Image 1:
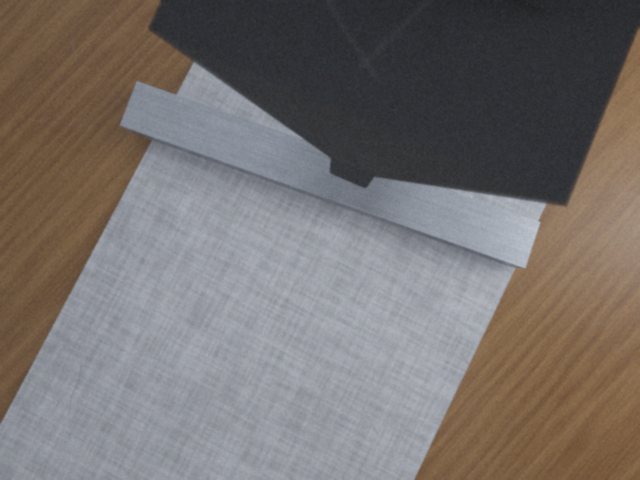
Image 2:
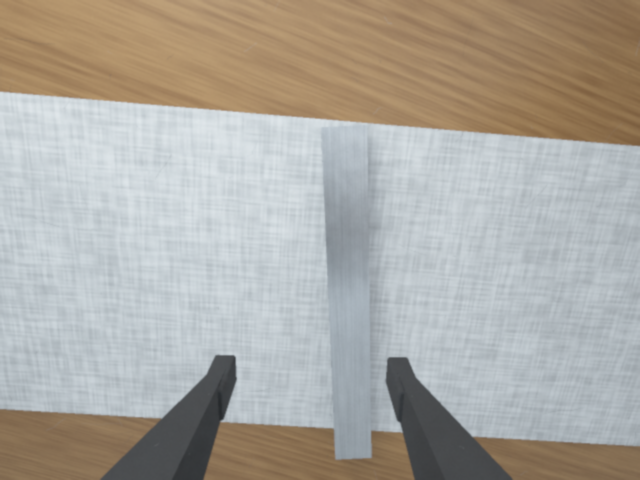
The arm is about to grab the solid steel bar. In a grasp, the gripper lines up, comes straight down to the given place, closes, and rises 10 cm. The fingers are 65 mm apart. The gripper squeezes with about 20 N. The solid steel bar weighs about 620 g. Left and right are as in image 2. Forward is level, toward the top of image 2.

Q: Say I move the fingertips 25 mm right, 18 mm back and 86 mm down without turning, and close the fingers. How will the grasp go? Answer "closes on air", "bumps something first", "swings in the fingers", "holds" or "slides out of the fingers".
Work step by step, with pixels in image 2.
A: Open fingertips: [302, 315] and [398, 316]
Their height above the table: 7 mm
Way in: clear.
The fingers overlap it by 6 mm from their tips.
Width at the pads: 26 mm
Once gripped, the pads press on it head-on.
Weight: about 620 g
Center of mass: [348, 309], 5 mm horizontally from the middle of where it's gripped
The pads can hold that.
Answer: holds

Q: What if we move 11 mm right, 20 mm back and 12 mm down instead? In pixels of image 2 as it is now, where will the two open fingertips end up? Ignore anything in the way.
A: [267, 390] and [402, 391]

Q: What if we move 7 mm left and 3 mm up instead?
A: [218, 372] and [371, 374]
